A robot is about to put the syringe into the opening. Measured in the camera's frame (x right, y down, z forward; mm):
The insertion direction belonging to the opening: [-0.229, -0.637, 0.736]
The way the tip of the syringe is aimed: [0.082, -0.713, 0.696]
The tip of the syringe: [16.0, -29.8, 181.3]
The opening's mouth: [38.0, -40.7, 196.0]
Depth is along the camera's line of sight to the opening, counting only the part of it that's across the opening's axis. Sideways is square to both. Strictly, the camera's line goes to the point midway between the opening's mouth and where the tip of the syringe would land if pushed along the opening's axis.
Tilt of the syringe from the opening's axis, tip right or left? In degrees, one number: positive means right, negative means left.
18
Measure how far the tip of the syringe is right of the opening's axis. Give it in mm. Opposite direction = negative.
-20.5
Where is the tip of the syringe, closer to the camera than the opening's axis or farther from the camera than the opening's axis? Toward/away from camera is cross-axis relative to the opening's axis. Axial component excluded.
closer
